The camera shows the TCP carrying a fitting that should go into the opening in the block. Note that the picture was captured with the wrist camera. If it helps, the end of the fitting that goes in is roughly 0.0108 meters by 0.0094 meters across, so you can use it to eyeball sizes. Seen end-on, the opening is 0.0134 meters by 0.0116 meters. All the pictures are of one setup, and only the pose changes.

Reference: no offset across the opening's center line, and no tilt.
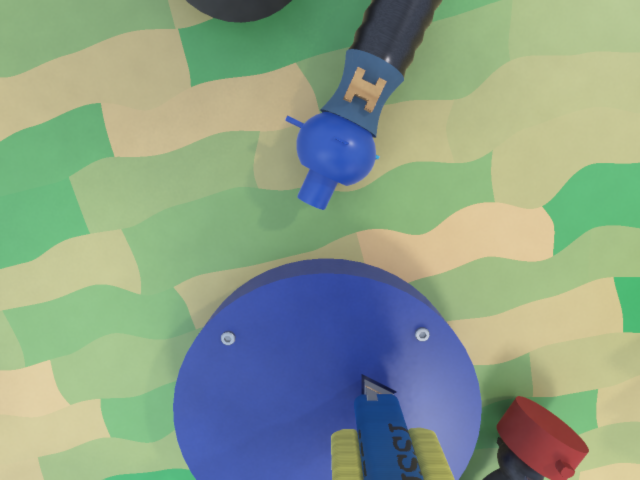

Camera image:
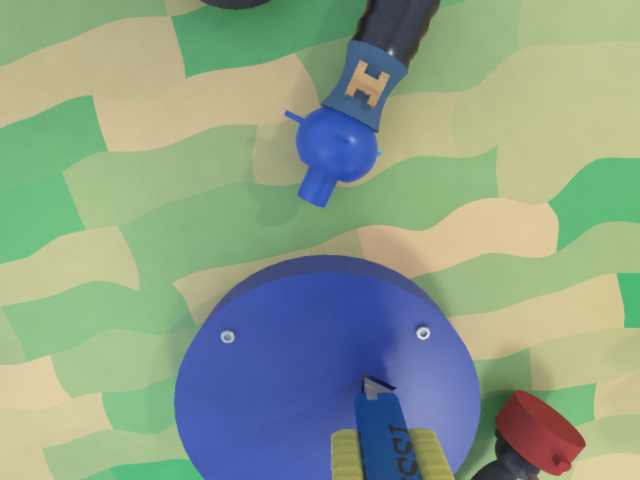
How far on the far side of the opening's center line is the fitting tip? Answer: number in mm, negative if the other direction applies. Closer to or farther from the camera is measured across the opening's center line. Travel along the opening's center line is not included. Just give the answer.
0
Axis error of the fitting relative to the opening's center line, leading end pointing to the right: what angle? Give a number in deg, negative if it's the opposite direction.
0
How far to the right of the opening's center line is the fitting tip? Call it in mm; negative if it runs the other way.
0
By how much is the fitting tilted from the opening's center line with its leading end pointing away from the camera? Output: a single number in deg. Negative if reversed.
0
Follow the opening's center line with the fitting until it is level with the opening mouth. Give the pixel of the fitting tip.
(373,388)
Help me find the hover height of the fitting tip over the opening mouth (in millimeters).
1

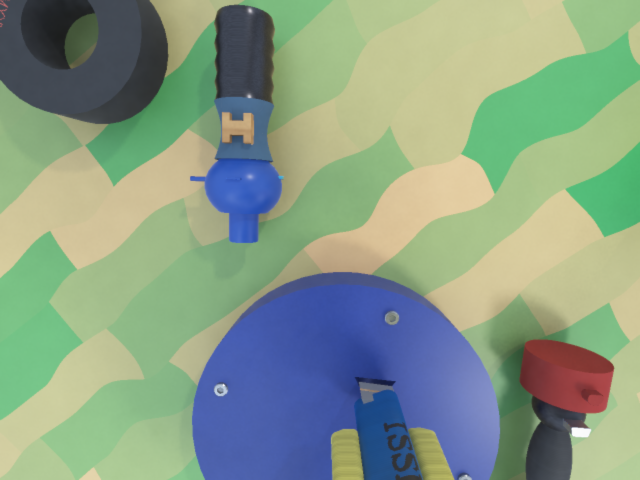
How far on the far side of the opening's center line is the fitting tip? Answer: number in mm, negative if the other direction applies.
0
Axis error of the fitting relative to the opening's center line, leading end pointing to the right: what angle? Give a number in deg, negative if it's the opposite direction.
-1
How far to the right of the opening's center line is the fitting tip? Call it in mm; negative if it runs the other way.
0
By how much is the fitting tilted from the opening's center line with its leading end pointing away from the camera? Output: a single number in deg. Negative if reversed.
-6
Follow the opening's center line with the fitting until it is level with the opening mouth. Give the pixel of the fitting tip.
(373,390)
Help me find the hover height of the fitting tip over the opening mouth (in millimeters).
1

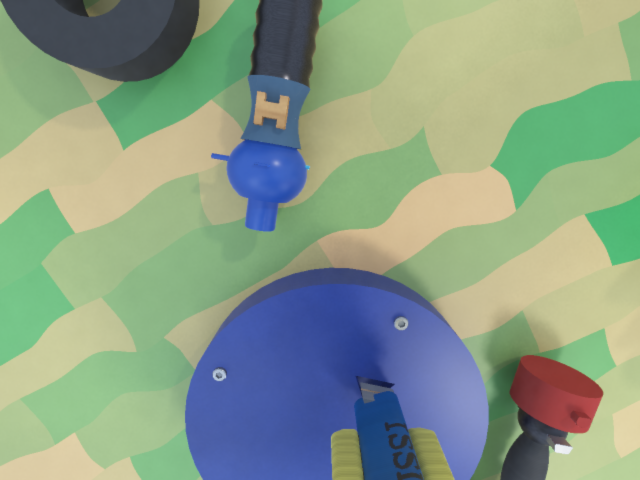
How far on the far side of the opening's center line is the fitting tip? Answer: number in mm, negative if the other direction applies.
0
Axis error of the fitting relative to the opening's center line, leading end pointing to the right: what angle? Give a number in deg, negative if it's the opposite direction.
0
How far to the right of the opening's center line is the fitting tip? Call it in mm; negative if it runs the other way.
0
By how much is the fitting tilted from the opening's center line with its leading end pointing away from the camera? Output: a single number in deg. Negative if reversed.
0
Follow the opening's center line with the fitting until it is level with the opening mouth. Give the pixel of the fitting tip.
(373,390)
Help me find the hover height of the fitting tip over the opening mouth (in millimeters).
2

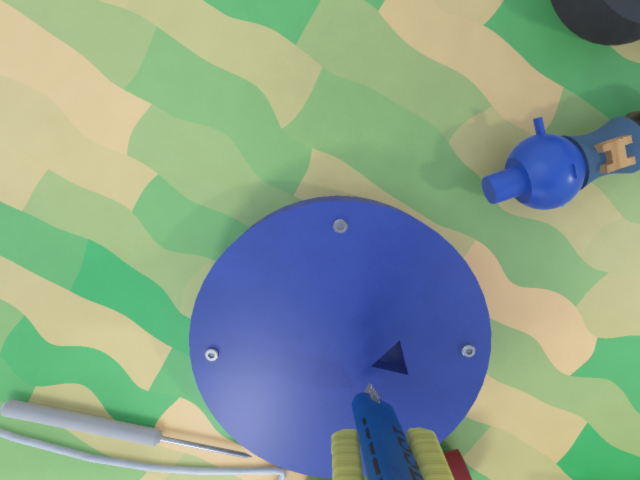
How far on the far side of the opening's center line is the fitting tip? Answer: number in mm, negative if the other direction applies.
+7
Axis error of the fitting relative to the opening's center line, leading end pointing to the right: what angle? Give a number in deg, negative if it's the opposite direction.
-4
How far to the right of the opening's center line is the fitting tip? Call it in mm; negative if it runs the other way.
-11
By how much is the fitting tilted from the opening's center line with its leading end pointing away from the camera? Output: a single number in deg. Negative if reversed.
+7
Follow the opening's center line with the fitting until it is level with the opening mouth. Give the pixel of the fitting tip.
(367,385)
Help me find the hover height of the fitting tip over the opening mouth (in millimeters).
8

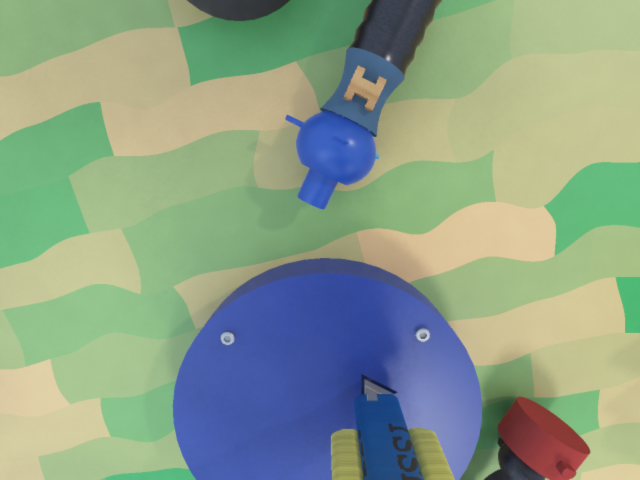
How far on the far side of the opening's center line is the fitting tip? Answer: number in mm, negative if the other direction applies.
0
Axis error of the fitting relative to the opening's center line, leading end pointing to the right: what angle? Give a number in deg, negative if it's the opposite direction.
0
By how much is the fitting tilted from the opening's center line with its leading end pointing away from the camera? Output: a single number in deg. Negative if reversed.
0
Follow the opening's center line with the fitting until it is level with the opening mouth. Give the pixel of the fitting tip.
(373,393)
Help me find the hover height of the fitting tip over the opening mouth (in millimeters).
0
